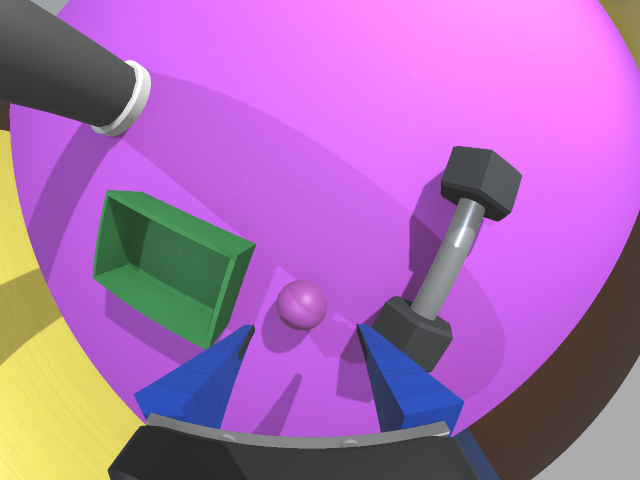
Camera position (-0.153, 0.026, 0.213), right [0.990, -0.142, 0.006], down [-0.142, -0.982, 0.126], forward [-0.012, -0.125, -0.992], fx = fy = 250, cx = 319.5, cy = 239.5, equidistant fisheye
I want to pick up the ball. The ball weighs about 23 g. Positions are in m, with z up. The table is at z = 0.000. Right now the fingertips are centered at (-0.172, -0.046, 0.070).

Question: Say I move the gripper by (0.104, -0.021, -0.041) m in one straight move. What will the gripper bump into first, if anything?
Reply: The dumbbell

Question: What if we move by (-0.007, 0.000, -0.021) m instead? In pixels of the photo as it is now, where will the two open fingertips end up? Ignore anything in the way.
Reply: (252, 316) and (342, 315)

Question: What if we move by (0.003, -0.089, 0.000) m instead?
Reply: (286, 420) and (368, 418)

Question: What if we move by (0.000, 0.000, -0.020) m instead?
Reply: (261, 315) and (352, 314)

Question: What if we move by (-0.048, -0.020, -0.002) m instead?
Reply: (201, 353) and (288, 360)
